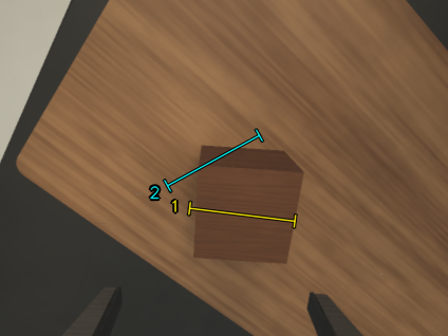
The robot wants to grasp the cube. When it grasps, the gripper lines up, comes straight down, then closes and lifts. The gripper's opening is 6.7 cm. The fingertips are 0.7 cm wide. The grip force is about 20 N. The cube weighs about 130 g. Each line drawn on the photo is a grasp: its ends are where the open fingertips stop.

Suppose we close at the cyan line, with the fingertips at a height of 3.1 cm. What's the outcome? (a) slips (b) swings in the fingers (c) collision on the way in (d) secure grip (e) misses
a
